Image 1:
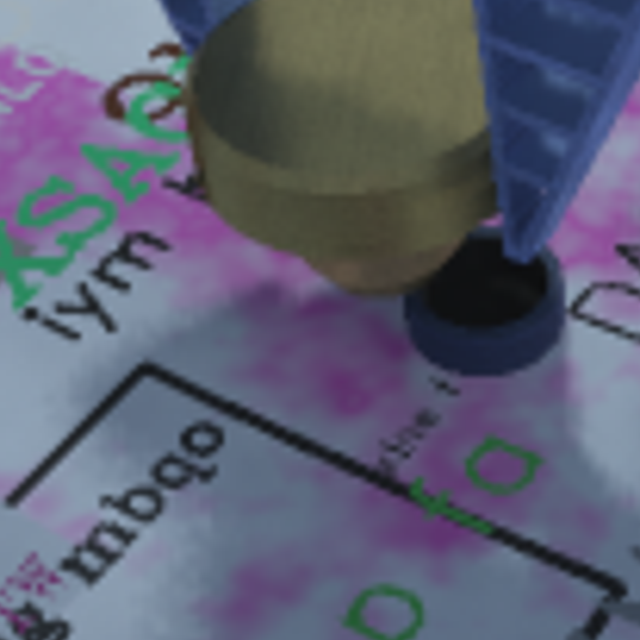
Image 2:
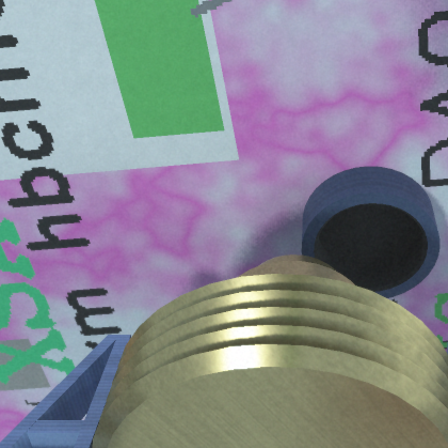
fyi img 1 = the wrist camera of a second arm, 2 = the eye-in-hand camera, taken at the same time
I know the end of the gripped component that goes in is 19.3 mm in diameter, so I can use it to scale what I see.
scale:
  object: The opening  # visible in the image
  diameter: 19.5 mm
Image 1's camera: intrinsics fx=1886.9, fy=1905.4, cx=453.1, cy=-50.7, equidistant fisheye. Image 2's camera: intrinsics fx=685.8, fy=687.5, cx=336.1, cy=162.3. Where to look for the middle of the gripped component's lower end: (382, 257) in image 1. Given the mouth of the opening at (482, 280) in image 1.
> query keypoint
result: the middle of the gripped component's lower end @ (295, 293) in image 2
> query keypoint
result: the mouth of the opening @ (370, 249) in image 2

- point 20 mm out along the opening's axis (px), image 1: (476, 184)
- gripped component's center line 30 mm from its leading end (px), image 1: (363, 105)
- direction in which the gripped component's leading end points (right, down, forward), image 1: [0.07, 0.82, 0.56]
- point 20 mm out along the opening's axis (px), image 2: (378, 332)
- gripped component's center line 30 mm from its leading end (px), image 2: (285, 437)
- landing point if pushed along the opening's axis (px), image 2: (296, 280)
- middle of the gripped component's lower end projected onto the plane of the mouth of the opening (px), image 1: (384, 272)
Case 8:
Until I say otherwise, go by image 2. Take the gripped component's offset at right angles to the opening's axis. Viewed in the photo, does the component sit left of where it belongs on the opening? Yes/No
Yes
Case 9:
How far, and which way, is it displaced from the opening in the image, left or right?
13.9 mm left
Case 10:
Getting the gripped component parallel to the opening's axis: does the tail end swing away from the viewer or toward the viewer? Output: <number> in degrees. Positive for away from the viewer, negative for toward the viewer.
0
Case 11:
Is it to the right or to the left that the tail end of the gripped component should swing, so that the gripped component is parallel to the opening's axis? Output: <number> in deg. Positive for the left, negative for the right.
-1
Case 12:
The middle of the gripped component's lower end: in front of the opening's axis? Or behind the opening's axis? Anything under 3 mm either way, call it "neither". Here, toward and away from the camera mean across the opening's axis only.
behind
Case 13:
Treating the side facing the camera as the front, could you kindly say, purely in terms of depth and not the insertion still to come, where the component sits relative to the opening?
Behind it
